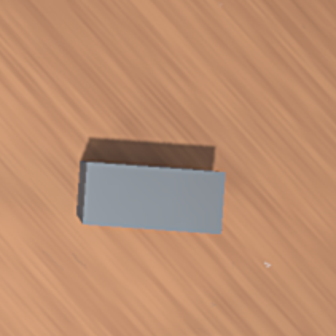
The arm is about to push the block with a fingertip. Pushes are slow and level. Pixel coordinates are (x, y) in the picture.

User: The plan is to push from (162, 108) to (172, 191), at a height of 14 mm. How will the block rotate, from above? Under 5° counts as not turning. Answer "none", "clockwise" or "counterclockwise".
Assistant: clockwise
